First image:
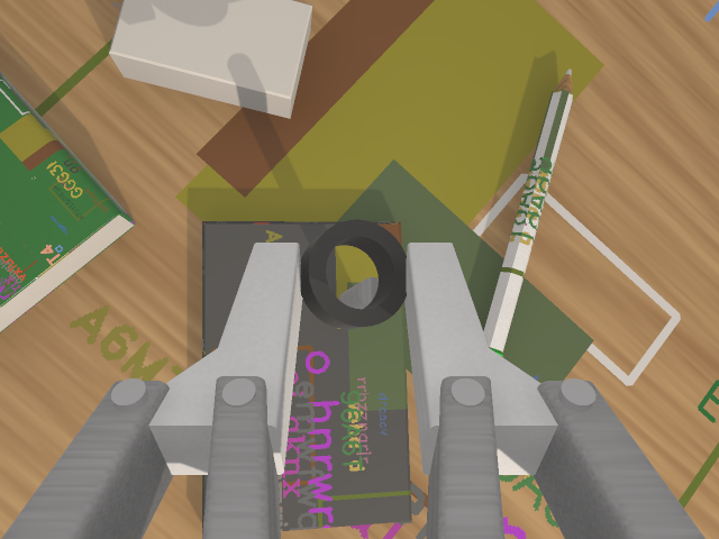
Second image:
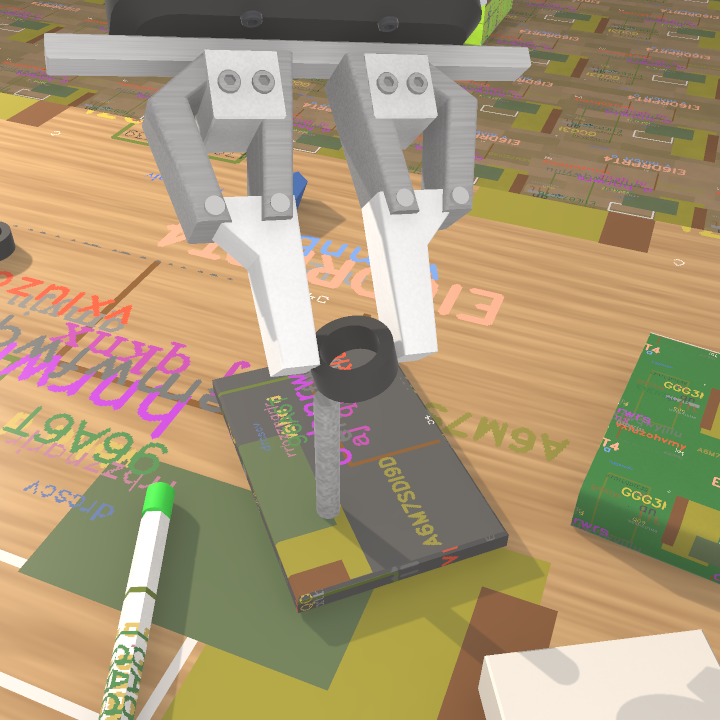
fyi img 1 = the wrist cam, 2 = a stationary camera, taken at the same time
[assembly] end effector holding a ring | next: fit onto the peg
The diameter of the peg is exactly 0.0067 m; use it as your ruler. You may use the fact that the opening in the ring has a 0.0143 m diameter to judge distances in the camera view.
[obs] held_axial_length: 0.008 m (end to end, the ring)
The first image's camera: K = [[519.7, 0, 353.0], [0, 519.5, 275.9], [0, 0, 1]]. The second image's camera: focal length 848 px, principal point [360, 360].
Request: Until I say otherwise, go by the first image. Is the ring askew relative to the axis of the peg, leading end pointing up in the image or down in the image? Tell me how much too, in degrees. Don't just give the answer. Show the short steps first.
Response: Leading end at [346, 278]
10 mm back along its center line: [364, 271]
If it were straight, that would be at [353, 273]
The difference has a component of 3.0 px up in the image
At about 5.21 px/mm, that's 3.0 / 5.21 = 0.6 mm
Its rear end leans asin(0.6 / 10) = 3° that way, so its leading end points down in the image
Final answer: Down, 3 degrees

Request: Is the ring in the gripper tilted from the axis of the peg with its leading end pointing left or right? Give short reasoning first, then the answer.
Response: Leading end at [346, 278]
10 mm back along its center line: [364, 271]
If it were straight, that would be at [353, 273]
The difference has a component of 11.3 px right
At about 5.19 px/mm, that's 11.3 / 5.19 = 2.2 mm
Its rear end leans asin(2.2 / 10) = 13° that way, so its leading end points left
Final answer: Left

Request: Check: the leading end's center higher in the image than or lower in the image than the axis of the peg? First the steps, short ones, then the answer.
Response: Leading end at [346, 278], peg at [372, 291]
Gap along the axis ≈ 8.8 mm
Pushed straight on, it lands at [342, 282]
Its miss has a component of 9.2 px up in the image
Scale that way ≈ 4.4 px/mm
Offset = 9.2 / 4.4 = 2.1 mm
Final answer: Higher

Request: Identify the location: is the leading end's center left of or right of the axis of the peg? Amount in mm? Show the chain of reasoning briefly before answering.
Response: Leading end at [346, 278], peg at [372, 291]
Gap along the axis ≈ 8.8 mm
Pushed straight on, it lands at [342, 282]
Its miss has a component of 30.4 px left
Scale that way ≈ 4.37 px/mm
Offset = 30.4 / 4.37 = 7.0 mm
Final answer: Left, 7.0 mm
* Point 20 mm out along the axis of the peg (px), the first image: [390, 284]
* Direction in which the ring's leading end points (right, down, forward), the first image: [-0.34, 0.15, 0.93]
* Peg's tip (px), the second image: [326, 397]
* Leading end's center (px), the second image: [355, 370]
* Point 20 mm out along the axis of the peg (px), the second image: [325, 335]
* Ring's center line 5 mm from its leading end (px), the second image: [352, 356]
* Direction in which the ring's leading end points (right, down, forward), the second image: [0.17, 0.67, 0.72]
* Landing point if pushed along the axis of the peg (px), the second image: [355, 396]
